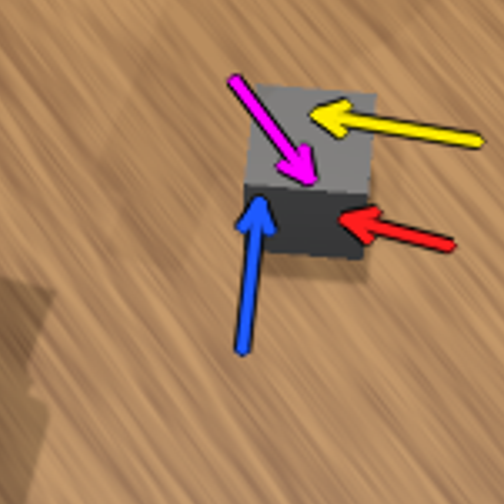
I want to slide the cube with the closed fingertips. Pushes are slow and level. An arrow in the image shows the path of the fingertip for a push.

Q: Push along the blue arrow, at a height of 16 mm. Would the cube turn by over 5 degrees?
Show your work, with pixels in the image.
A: The push goes from (242, 349) to (259, 202).
In the image, it goes mostly up.
The center of mass is at (309, 172).
The push's line passes left of the center of mass.
Pushing up, left of the center of mass, turns it clockwise.
Answer: Yes
